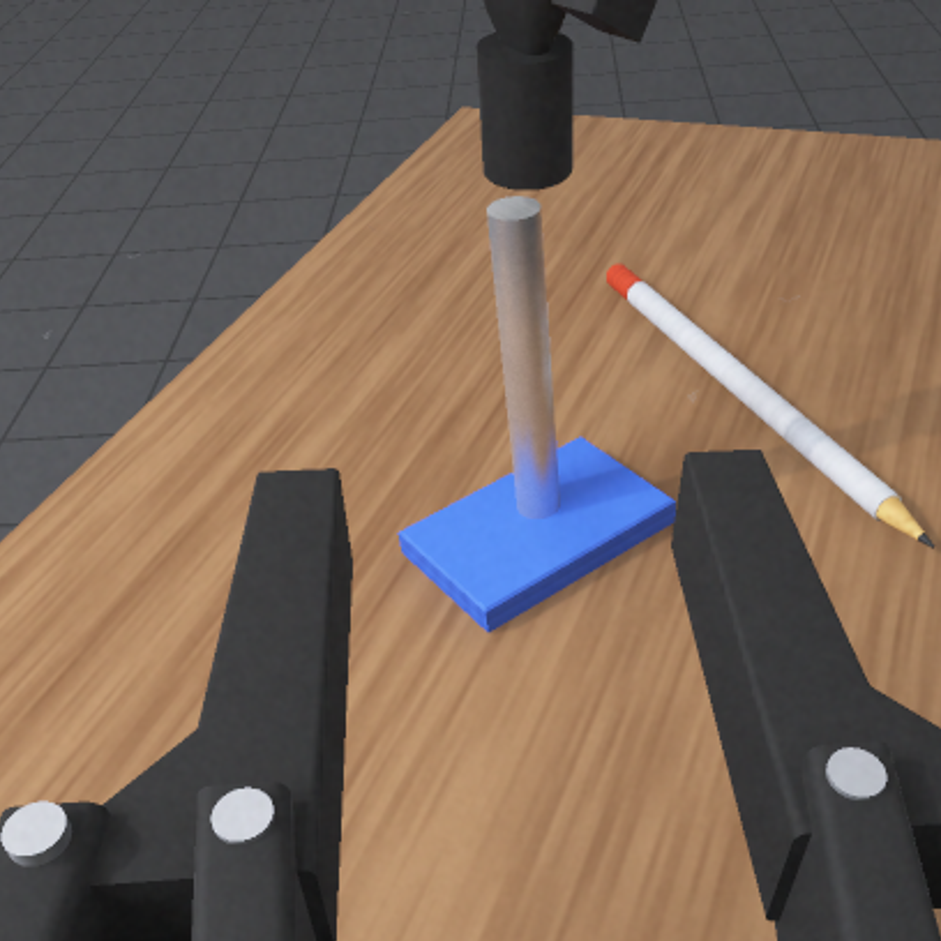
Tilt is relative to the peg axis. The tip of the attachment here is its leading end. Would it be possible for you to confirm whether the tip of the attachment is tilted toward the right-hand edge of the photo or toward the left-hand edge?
It is tilted toward the left-hand edge.
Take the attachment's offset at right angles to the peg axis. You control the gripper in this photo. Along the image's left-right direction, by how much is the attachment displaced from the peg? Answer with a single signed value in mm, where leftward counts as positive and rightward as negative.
-3 mm
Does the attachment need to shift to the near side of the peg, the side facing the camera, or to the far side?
near
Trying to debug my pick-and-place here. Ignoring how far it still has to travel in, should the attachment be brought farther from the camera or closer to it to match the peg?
Closer
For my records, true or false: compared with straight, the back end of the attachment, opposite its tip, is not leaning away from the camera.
True
